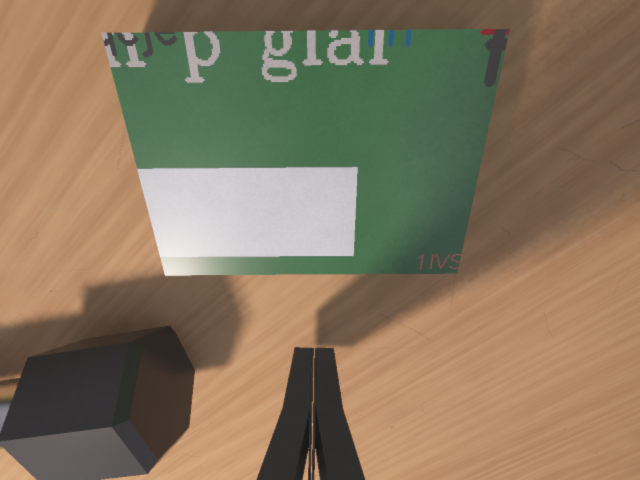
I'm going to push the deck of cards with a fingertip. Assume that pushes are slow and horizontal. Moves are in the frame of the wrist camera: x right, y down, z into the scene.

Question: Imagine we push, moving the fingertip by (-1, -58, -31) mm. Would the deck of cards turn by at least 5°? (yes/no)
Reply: no

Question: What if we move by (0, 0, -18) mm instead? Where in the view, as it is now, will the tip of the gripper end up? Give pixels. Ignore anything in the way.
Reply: (312, 385)
